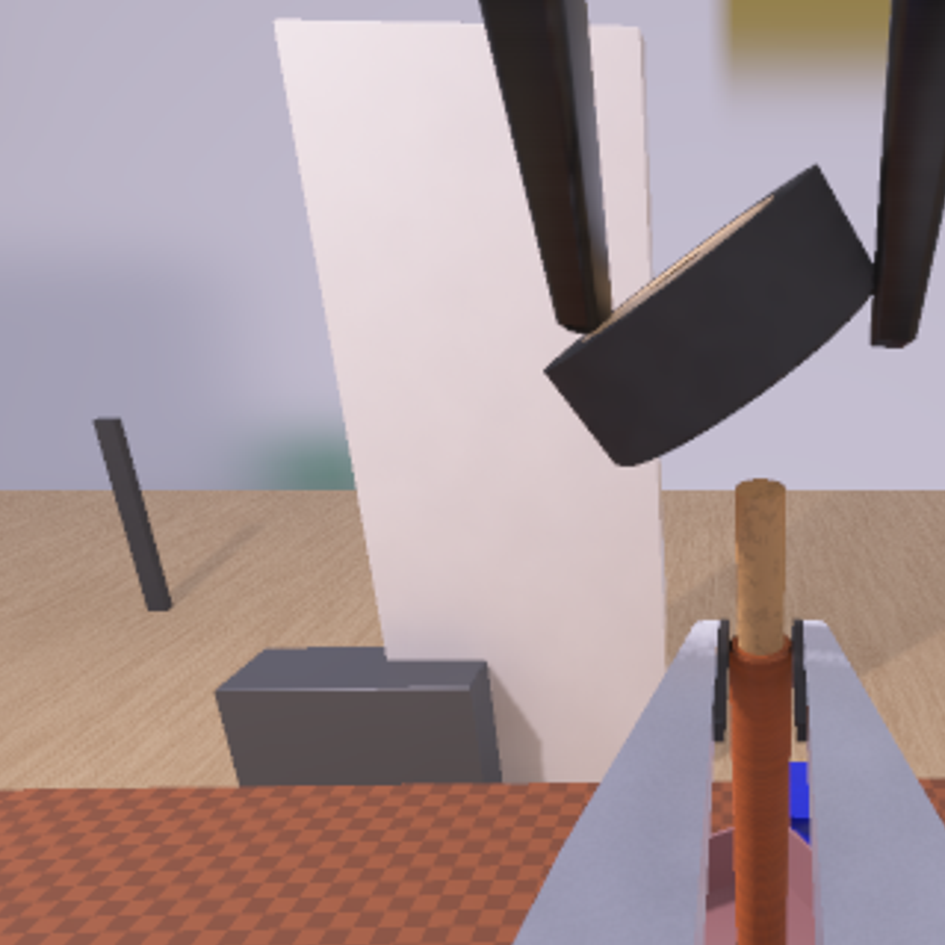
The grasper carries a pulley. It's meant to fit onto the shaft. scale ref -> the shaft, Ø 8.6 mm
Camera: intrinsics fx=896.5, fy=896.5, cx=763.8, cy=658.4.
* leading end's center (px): [742, 371]
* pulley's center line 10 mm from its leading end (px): [706, 315]
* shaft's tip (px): [760, 488]
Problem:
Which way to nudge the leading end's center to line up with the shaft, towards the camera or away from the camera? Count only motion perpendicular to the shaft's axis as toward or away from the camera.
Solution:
towards
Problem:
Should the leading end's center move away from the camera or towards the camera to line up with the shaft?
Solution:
towards
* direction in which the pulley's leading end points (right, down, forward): [0.56, 0.72, 0.41]
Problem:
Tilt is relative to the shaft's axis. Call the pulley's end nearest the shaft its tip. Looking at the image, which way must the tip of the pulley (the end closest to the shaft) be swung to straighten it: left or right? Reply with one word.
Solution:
left
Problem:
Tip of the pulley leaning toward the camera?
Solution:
Yes
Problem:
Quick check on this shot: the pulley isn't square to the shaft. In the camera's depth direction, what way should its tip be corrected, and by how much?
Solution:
Away from the camera, 5°
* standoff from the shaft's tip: 18.6 mm
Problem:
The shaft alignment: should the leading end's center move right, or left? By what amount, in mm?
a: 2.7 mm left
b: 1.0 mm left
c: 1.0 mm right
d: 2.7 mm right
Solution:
d
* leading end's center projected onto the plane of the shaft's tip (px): [744, 482]
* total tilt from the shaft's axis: 34°
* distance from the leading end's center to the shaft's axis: 3.9 mm
